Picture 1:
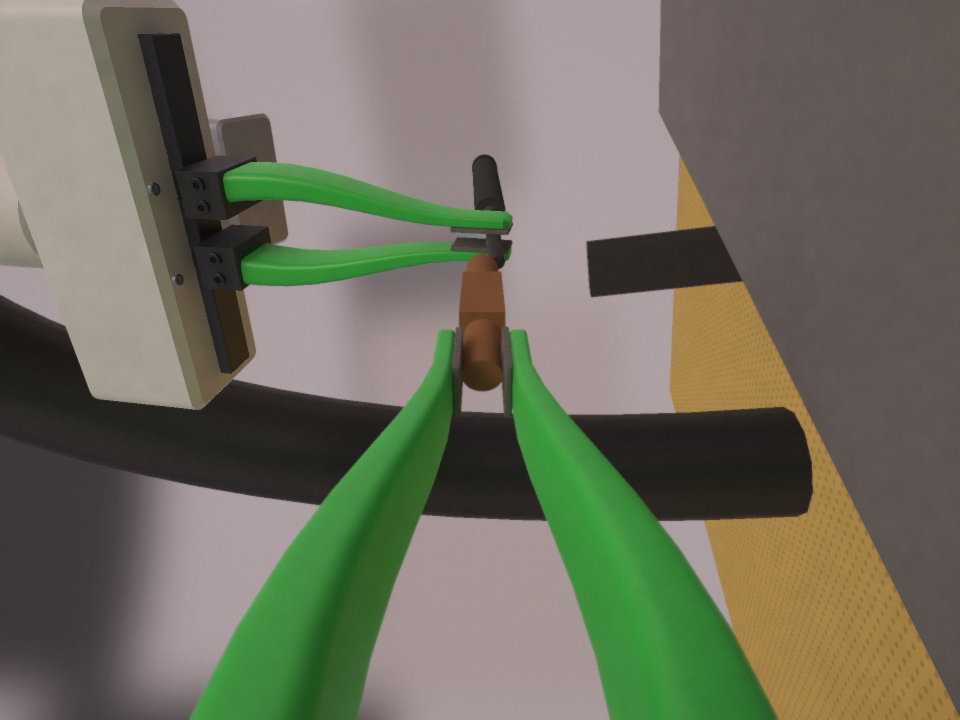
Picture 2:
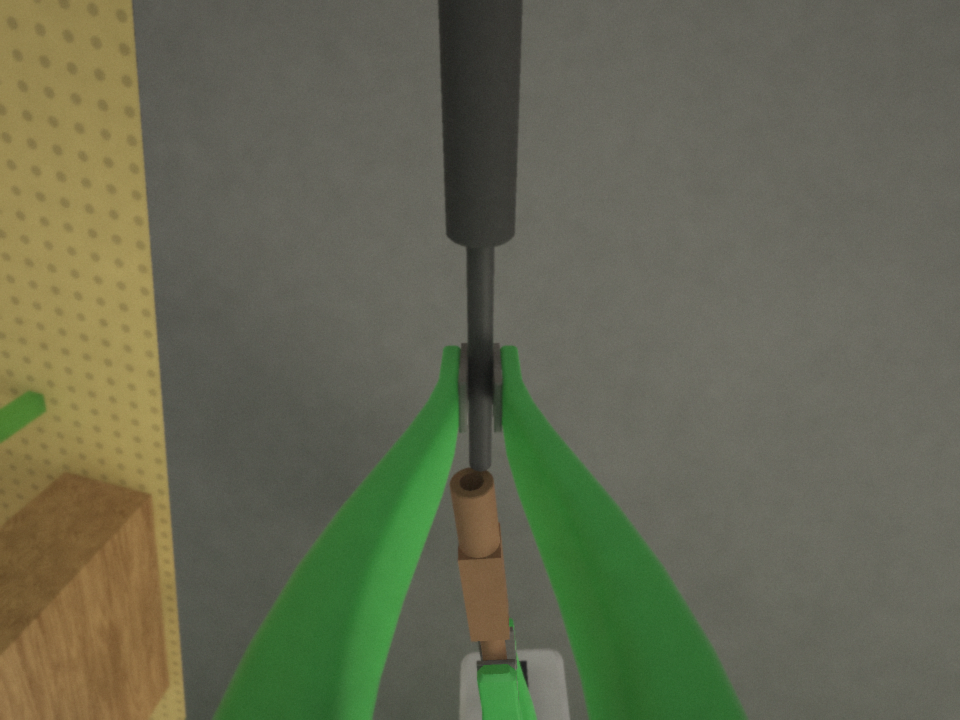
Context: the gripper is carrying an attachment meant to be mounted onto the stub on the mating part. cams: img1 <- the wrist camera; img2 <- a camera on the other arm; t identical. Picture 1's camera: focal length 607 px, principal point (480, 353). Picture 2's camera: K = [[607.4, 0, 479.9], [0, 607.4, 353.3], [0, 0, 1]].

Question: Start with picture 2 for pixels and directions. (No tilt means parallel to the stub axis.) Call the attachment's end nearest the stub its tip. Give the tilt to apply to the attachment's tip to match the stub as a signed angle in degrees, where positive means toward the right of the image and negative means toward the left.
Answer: +5°
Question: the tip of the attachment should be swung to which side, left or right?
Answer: right
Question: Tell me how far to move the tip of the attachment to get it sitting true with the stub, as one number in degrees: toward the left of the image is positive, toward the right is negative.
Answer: -5°
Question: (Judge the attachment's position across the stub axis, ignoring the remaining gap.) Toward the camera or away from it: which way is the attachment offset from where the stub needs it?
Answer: Toward
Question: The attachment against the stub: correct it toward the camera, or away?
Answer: away
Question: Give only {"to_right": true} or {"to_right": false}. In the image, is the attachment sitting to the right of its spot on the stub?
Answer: {"to_right": false}
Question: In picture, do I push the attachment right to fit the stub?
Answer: Yes
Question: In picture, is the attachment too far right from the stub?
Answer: No
